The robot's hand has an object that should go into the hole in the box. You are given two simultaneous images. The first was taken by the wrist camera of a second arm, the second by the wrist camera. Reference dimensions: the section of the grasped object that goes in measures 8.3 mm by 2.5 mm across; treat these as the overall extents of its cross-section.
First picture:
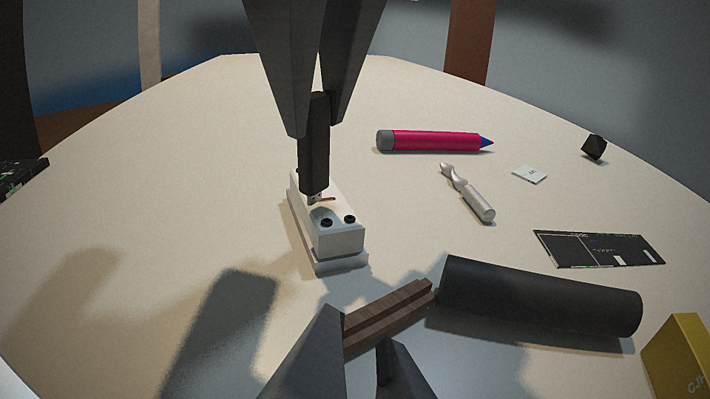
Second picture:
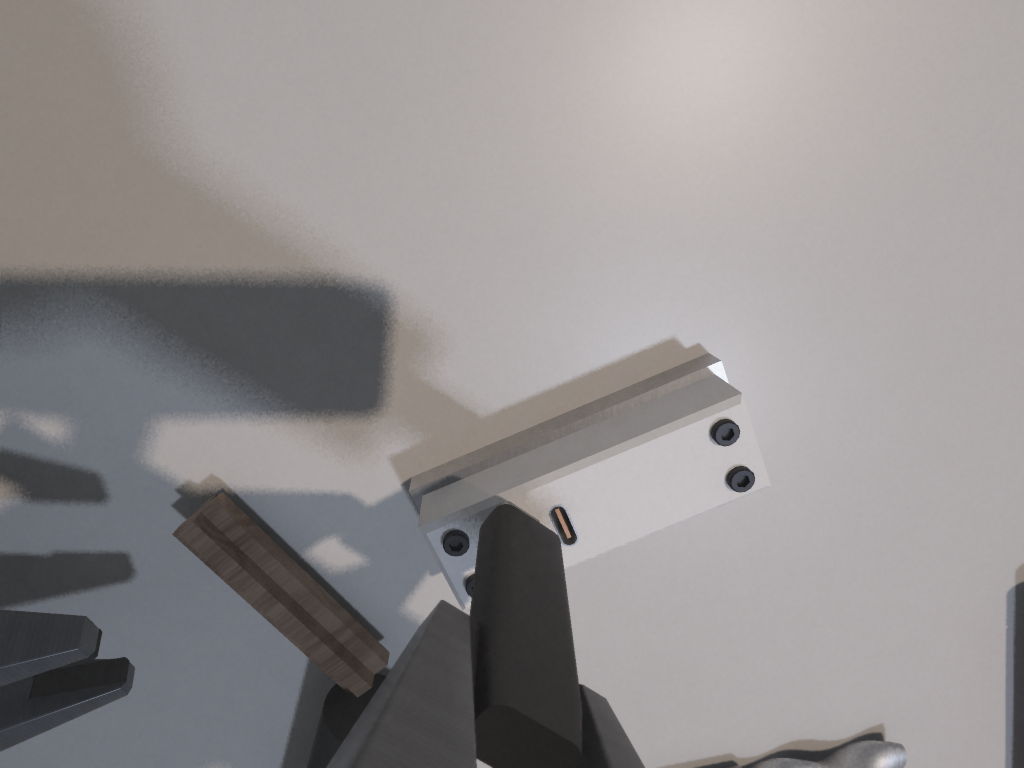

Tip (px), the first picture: (314, 201)
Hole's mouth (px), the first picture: (326, 199)
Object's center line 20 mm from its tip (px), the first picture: (313, 161)
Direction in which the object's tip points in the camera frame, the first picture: [-0.06, 0.83, 0.55]
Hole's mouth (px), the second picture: (563, 525)
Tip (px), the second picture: (520, 515)
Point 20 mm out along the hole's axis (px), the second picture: (583, 592)
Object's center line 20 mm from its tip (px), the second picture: (520, 582)
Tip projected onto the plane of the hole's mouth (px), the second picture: (518, 506)
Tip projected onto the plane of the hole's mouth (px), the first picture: (314, 208)
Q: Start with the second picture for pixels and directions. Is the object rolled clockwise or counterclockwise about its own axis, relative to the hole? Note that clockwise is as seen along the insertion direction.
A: Counterclockwise
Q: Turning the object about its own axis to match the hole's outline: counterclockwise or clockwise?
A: Clockwise
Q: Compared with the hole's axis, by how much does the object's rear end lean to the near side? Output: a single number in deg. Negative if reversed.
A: 1
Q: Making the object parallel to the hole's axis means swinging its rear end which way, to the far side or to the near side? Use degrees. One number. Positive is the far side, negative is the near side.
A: 1
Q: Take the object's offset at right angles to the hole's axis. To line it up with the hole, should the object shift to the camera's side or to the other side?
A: the other side
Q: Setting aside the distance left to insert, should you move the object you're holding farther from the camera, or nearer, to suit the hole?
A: Farther
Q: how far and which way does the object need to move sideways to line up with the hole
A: 7.3 mm right
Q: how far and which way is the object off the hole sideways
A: 7.3 mm left
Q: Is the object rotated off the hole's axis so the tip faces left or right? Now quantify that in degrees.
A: 4 degrees right
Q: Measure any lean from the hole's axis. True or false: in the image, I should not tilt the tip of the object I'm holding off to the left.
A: False
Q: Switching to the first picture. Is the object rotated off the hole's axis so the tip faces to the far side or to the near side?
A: Far side
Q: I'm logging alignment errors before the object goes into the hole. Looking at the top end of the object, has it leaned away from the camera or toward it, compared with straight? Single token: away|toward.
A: toward
